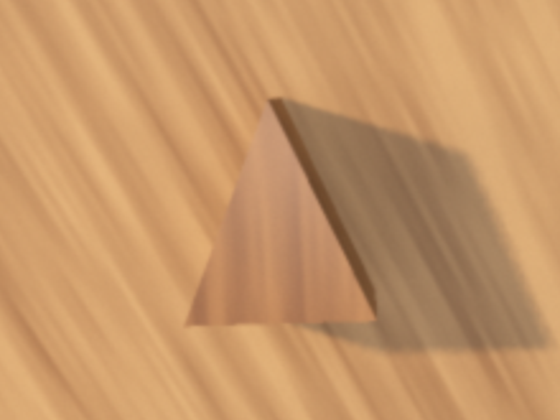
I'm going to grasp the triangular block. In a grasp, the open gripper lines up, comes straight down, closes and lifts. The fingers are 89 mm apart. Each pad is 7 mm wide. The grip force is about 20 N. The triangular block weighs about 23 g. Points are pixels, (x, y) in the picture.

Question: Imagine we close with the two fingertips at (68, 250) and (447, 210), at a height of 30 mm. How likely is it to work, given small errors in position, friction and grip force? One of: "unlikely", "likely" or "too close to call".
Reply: too close to call
